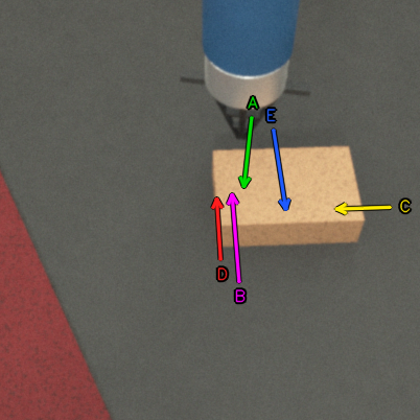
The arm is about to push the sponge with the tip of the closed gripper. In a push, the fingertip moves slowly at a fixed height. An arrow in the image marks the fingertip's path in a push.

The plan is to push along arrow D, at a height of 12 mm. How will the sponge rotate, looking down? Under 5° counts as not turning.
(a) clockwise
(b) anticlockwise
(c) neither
a
